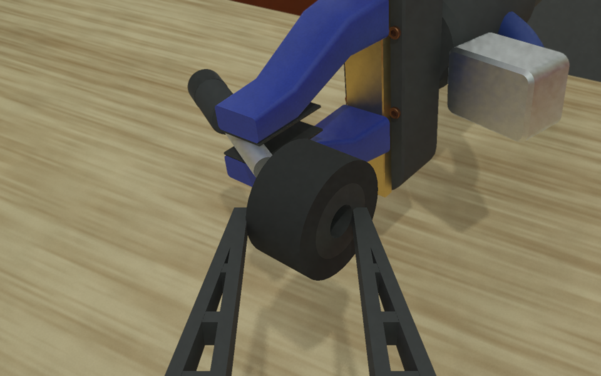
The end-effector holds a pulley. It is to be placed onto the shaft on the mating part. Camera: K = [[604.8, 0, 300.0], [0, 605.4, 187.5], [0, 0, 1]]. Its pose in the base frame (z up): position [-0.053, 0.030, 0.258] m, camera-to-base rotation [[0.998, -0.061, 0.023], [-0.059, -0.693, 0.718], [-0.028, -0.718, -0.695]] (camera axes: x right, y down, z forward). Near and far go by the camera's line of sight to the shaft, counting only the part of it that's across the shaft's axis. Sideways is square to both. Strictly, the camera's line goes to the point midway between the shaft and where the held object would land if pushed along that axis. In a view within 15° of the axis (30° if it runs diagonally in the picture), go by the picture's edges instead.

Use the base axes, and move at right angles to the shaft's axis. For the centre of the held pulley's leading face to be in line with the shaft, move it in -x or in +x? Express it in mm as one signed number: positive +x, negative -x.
-1.0
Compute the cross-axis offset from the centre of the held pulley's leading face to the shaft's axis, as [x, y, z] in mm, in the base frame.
[-1.0, 0.0, 1.9]
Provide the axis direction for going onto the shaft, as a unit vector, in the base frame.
[-0.34, 0.92, -0.17]
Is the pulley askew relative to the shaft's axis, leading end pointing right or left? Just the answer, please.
Left
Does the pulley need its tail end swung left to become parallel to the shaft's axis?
Yes
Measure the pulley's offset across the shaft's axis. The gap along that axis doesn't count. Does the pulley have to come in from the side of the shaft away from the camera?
Yes
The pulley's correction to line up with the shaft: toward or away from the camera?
Toward
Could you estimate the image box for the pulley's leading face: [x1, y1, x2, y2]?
[243, 138, 324, 251]
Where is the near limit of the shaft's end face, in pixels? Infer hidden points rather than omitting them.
(259, 160)
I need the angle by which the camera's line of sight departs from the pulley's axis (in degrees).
56
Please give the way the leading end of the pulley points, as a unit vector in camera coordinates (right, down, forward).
[-0.76, -0.34, 0.55]
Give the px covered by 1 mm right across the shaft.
3.2
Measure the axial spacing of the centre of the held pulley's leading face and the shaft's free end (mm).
14.2
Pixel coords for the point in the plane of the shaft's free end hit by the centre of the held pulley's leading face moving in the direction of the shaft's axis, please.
(270, 173)
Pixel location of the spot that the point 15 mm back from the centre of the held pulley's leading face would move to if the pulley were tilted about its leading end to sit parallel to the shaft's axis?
(306, 223)
